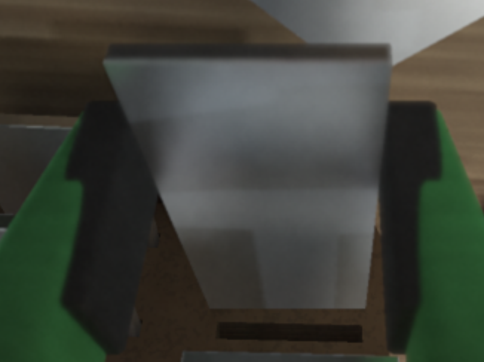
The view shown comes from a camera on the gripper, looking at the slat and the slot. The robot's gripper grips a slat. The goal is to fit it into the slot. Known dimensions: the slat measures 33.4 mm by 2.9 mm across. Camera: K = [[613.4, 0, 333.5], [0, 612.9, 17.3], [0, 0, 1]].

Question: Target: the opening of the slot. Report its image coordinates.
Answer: (289, 332)

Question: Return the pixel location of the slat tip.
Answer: (288, 301)

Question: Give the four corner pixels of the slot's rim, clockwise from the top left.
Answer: (217, 321), (362, 325), (362, 342), (215, 339)

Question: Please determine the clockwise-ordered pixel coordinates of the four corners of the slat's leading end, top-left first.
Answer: (211, 294), (364, 294), (365, 309), (210, 309)

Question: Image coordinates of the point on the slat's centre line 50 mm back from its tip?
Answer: (270, 191)

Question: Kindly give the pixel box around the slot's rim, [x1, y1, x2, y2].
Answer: [215, 321, 362, 342]

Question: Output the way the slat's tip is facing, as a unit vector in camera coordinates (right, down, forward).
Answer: [0.00, 0.69, 0.73]

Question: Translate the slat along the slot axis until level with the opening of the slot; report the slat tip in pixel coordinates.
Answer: (286, 329)

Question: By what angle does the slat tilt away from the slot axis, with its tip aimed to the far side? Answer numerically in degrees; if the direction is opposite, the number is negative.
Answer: 2

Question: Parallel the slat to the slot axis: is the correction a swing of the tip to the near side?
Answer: yes

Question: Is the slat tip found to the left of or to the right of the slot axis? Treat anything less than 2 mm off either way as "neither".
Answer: neither

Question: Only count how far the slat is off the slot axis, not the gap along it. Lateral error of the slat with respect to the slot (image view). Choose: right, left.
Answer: Left

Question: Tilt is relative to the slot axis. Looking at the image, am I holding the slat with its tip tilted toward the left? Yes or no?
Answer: No

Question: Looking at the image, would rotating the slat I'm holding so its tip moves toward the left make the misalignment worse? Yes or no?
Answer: No
